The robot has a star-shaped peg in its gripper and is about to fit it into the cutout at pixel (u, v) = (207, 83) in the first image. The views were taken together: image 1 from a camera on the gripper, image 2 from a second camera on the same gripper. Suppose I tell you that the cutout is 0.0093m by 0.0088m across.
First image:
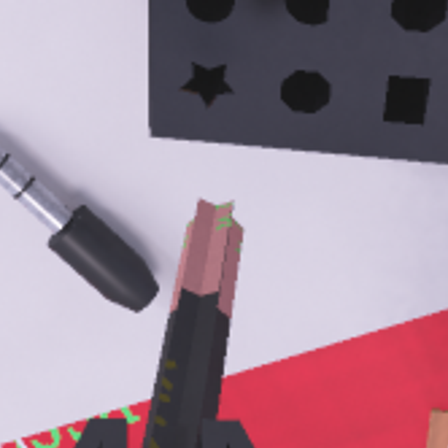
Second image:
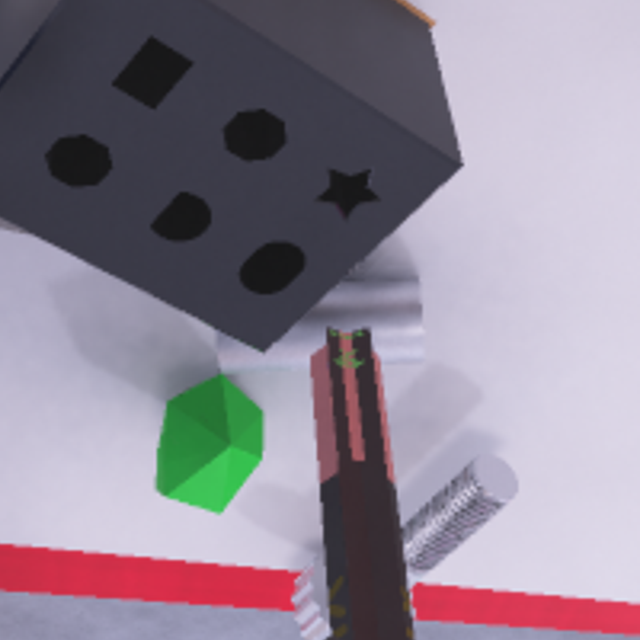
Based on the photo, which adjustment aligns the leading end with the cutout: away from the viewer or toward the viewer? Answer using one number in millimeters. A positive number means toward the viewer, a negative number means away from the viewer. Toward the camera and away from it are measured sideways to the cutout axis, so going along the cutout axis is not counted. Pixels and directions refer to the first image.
0.3
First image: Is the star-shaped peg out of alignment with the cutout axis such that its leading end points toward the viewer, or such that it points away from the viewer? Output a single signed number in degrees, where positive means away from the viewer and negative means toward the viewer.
0.4
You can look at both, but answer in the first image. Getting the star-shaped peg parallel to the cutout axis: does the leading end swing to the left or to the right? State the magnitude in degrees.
1.6° right
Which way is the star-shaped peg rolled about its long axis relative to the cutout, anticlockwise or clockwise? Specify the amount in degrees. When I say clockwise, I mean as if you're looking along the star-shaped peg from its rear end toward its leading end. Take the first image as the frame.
0.1° anticlockwise
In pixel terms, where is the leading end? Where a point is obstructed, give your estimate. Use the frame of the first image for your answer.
[216, 216]
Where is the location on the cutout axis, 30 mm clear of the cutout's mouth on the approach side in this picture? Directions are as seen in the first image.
[180, 183]
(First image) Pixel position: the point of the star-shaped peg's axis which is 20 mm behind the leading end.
[200, 304]
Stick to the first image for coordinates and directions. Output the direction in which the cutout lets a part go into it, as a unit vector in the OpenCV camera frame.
[0.21, -0.58, 0.79]
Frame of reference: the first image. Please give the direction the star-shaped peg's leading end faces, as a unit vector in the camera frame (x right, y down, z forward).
[0.19, -0.58, 0.79]
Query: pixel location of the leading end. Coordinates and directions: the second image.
[345, 345]
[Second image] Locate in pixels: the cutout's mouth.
[348, 192]
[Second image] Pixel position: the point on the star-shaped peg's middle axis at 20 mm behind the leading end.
[357, 470]
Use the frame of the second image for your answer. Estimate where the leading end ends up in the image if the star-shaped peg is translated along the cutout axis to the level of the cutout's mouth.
[321, 165]
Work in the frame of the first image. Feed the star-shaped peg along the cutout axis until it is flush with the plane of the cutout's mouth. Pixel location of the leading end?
[243, 93]
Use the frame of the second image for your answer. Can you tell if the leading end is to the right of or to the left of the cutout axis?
Left
